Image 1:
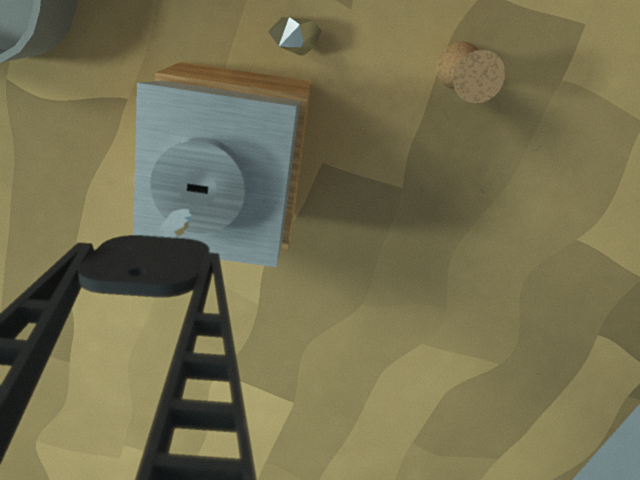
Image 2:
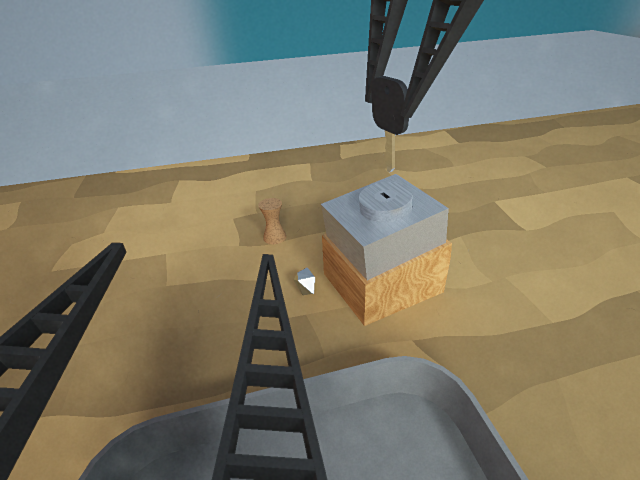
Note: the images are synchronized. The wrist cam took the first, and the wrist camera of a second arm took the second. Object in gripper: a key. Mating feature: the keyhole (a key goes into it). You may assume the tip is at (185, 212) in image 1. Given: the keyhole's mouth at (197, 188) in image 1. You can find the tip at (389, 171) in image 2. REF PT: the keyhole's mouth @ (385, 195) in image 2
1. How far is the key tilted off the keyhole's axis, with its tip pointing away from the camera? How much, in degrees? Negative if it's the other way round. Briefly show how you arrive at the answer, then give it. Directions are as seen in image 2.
Tip at (389, 171)
50 mm back along its center line: (389, 80)
If it were straight, that would be at (386, 81)
The difference has a component of 1.5 px away from the camera
At about 0.65 px/mm, that's 1.5 / 0.65 = 2.3 mm
Its rear end leans asin(2.3 / 50) = 3° that way, so its tip points towards the camera
Answer: -3
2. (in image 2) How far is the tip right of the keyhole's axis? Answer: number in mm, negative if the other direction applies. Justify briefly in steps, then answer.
Tip at (389, 171), keyhole at (385, 195)
Gap along the axis ≈ 14.8 mm
Pushed straight in, it lands at (390, 193)
Its miss has a component of 5.6 px right
Scale that way ≈ 1.7 px/mm
Offset = 5.6 / 1.7 = 3.3 mm
Answer: 3.3
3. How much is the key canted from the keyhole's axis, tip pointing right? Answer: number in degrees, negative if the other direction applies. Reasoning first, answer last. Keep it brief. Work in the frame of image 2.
Tip at (389, 171)
50 mm back along its center line: (389, 80)
If it were straight, that would be at (386, 81)
The difference has a component of 3.3 px right
At about 2.06 px/mm, that's 3.3 / 2.06 = 1.6 mm
Its rear end leans asin(1.6 / 50) = 2° that way, so its tip points left
Answer: -2
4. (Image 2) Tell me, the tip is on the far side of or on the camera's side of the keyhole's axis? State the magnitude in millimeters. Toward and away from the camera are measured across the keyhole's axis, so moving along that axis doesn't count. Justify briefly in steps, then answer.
Image 2: tip at (389, 171), keyhole at (385, 195)
Image 1: tip at (185, 212), keyhole at (197, 188)
Let g be the gap along the axis, d the offset away from image 2's camera, and s the offset to the right in image 2
s ≈ 3.3 mm
In image 2 it looks 13.6 mm out along the axis: 0.84 g + 0.55 d = 13.6
In image 1 it looks 2.7 mm across the axis (down is positive): 0.99 d + 0.11 s = 2.7
Solving: g = 14.6 mm, d = 2.4 mm
Answer: far side, 2.4 mm
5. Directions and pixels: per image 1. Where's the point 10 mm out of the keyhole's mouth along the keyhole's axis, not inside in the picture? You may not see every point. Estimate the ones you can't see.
(190, 196)
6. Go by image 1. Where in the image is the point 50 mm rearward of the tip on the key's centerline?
(130, 287)
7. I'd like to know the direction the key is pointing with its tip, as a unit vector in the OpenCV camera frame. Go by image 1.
[0.00, -0.38, 0.93]
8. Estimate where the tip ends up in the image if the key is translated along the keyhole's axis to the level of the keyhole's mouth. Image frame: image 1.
(197, 200)
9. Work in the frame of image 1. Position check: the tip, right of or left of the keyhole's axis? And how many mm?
left, 0.4 mm
